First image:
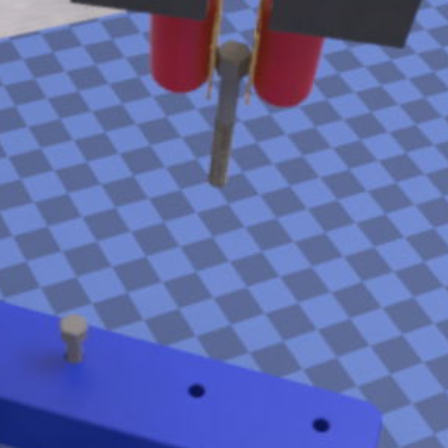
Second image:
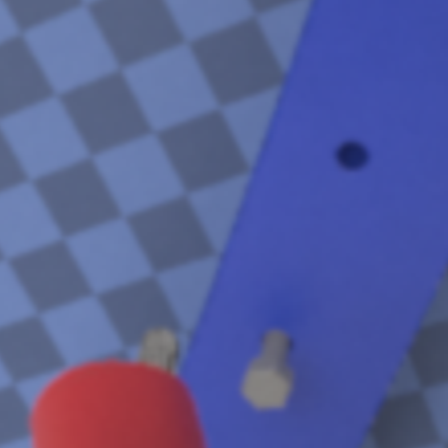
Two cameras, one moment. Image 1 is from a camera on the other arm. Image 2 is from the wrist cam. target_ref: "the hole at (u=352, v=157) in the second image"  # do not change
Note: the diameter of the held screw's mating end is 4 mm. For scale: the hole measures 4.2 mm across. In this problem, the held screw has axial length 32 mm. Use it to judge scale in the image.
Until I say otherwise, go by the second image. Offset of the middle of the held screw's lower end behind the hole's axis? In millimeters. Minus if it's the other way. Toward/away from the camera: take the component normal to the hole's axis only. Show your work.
The second image: tip at (161, 343), hole at (352, 157)
The first image: tip at (217, 181), hole at (196, 390)
Let g be the gap along the axis, d the offset away from the second image's camera, and s the offset to the right in the second image
s ≈ -15.8 mm
In the second image it looks 21.5 mm out along the axis: 0.4 g + 0.91 d + 0.1 s = 21.5
In the first image it looks 44.1 mm out along the axis: 0.62 g + 0.05 d - 0.79 s = 44.1
Solving: g = 50.8 mm, d = 3.1 mm
=> 3.1

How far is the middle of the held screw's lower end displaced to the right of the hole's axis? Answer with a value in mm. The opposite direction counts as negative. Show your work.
Tip at (161, 343), hole at (352, 157)
Gap along the axis ≈ 51.2 mm
Pushed straight in, it lands at (231, 144)
Its miss has a component of 120.1 px to the left
Scale that way ≈ 7.59 px/mm
Offset = 120.1 / 7.59 = 15.8 mm
=> -15.8
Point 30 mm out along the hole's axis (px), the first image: (208, 307)
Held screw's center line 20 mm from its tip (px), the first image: (227, 104)
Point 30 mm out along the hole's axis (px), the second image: (336, 263)
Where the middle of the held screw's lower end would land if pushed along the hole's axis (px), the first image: (196, 340)
